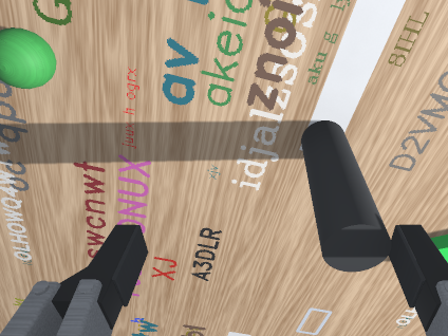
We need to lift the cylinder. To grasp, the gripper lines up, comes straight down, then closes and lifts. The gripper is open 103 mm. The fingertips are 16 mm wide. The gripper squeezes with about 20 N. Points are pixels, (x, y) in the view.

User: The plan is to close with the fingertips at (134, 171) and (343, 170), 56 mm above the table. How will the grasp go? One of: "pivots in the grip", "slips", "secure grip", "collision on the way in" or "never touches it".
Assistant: collision on the way in
